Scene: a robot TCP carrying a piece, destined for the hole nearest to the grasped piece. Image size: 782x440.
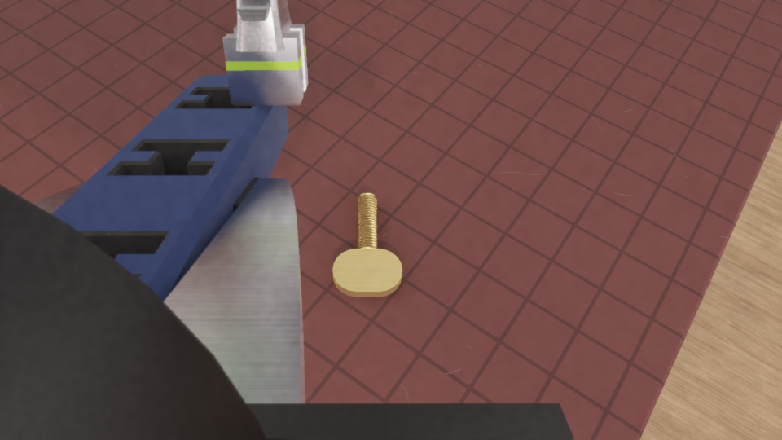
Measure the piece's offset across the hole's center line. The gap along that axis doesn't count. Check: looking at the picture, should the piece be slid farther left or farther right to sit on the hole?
Farther left
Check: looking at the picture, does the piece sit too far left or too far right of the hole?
Too far right
